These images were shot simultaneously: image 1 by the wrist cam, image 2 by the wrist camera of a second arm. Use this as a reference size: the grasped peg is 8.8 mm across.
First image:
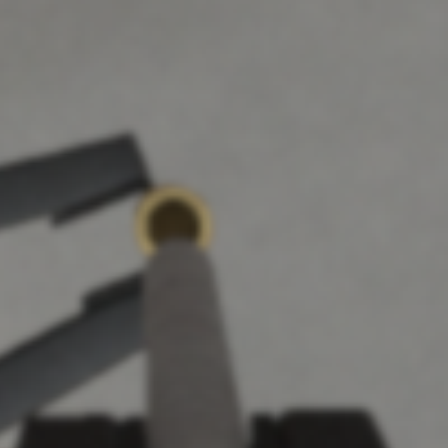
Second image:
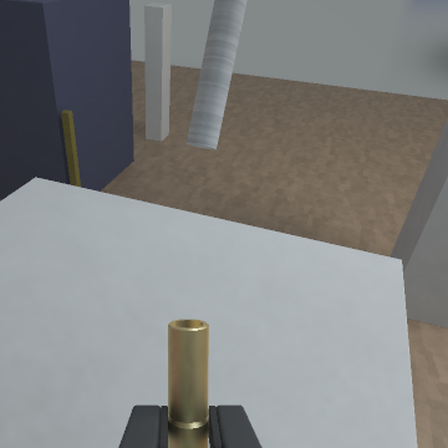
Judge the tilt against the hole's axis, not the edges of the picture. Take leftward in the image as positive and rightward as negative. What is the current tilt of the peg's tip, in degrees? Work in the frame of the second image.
11°
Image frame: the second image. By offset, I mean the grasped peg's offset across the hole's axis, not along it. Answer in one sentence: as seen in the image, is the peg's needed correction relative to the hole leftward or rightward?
Its needed correction is leftward.
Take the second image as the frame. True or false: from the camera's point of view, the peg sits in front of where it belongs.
True
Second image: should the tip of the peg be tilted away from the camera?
no
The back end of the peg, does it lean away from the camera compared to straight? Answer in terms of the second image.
No
